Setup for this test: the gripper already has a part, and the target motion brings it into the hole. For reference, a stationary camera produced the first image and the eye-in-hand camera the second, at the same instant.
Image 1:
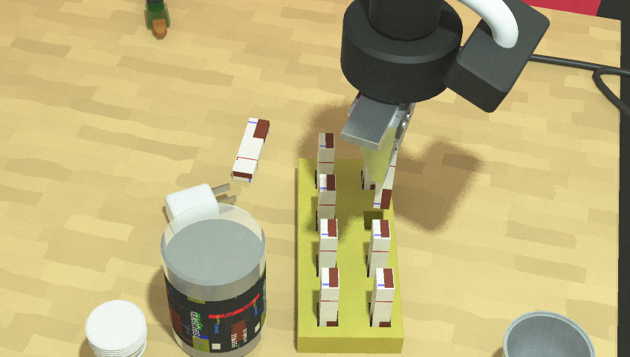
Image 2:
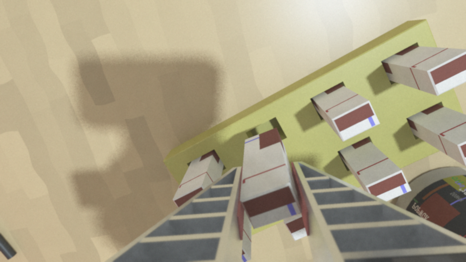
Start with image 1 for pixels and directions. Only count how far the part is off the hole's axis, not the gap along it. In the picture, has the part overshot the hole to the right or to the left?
It has overshot to the right.

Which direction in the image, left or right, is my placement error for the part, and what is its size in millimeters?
Right, 3.8 mm

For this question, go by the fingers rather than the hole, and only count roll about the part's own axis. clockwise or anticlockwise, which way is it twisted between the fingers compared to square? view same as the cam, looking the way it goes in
anticlockwise

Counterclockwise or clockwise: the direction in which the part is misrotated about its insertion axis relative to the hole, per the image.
clockwise
